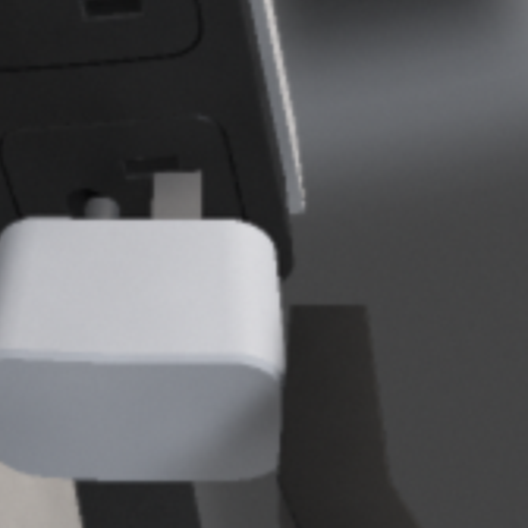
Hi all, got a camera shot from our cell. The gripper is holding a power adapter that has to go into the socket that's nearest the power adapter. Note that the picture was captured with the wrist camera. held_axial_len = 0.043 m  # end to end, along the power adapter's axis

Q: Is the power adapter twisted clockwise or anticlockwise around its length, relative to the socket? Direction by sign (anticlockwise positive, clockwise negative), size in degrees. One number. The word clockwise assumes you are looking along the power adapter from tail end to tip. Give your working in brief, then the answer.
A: Across its tip, its midline runs from (86, 207) to (202, 207)
Matched to the socket, that would run from (87, 212) to (201, 202)
So it's rolled about 7° clockwise
So: -7

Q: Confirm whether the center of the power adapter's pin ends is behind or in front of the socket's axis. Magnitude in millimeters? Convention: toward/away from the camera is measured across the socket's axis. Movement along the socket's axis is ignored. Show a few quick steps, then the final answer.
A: Tip at (144, 207), socket at (125, 202)
Gap along the axis ≈ 3.4 mm
Pushed straight in, it lands at (145, 193)
Its miss has a component of 11.1 px toward the viewer
Scale that way ≈ 4.97 px/mm
Offset = 11.1 / 4.97 = 2.2 mm
So: 2.2 mm in front

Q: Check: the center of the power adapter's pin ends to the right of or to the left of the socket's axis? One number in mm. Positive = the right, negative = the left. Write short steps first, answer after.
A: Tip at (144, 207), socket at (125, 202)
Gap along the axis ≈ 3.4 mm
Pushed straight in, it lands at (145, 193)
Its miss has a component of 18.6 px to the right
Scale that way ≈ 7.0 px/mm
Offset = 18.6 / 7.0 = 2.7 mm
So: 2.7

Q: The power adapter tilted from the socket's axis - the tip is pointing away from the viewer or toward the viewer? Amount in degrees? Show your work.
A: If it were straight, the power adapter would be seen about 40° from end-on
It's seen about 40° from end-on
Its tail end leans 40 - 40 = 0°
So: 0°
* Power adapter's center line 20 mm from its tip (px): (138, 299)
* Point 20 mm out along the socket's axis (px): (116, 292)
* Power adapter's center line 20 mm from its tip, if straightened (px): (137, 300)
